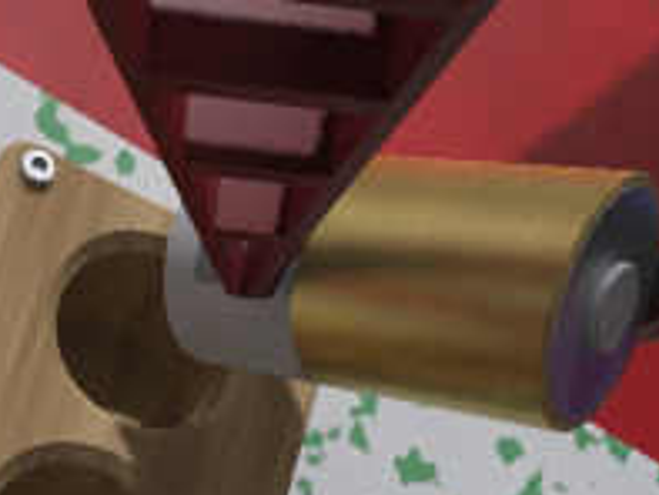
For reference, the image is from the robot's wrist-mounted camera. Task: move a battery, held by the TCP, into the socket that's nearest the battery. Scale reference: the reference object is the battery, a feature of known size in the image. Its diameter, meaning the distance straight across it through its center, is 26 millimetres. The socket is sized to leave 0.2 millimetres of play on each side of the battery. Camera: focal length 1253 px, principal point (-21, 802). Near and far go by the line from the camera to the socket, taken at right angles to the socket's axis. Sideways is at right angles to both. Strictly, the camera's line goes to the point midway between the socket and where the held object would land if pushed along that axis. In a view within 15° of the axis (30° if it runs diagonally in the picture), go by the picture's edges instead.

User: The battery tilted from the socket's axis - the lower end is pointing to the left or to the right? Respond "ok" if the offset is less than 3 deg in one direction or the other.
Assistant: Left
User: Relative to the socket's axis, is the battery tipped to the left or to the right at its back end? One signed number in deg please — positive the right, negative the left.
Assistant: +44
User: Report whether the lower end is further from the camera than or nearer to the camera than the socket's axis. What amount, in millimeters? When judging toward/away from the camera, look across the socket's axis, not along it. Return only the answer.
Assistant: Further, 7.2 mm
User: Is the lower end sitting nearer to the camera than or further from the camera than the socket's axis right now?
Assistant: Further
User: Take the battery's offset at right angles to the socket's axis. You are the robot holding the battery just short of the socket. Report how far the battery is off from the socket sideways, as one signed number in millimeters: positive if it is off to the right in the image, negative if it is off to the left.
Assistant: +1.7 mm
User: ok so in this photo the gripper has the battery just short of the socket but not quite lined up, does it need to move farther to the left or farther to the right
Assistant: farther to the left
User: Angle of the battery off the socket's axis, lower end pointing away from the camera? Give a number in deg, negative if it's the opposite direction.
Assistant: +6
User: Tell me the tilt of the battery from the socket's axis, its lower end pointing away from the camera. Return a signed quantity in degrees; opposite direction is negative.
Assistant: +6
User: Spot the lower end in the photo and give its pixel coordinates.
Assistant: (225, 258)
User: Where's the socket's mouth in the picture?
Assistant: (150, 332)
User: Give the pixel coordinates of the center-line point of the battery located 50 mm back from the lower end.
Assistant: (606, 308)
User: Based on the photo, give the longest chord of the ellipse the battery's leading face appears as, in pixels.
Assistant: 218 px
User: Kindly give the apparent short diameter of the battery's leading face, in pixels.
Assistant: 117 px
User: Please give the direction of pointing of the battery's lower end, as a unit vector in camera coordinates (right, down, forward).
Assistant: [-0.69, -0.38, 0.62]
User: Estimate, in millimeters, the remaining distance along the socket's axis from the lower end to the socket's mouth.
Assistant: 11.9 mm
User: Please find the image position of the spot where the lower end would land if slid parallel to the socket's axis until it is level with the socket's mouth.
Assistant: (186, 305)
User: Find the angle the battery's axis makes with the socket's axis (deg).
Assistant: 44 deg
